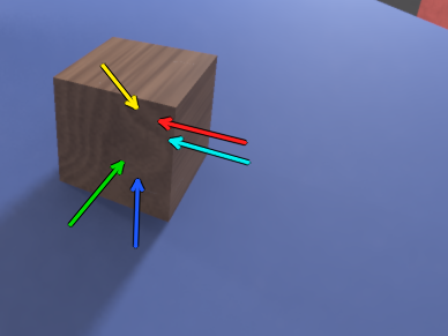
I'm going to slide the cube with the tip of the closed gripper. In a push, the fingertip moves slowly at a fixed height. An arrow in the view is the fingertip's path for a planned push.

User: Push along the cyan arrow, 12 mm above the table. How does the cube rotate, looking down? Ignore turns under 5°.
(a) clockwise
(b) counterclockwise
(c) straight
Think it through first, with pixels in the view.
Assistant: The push goes from (248, 162) to (171, 140).
In the view, it goes mostly left.
The center of mass is at (137, 118). Projected to the push's height, it's at (136, 147).
The push's line passes above the center of mass.
Pushing left, above the center of mass, turns it counterclockwise.
Answer: b
